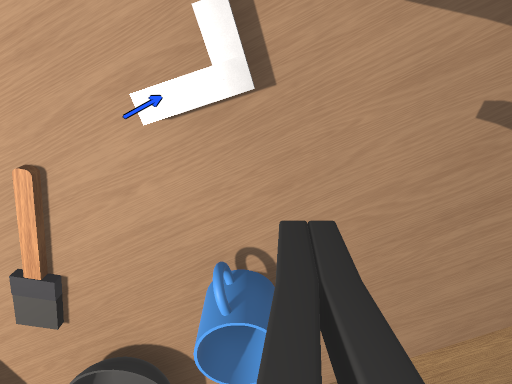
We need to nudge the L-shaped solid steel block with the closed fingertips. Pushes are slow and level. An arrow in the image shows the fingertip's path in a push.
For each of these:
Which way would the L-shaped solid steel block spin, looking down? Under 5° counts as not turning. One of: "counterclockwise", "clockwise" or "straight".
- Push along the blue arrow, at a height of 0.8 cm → straight
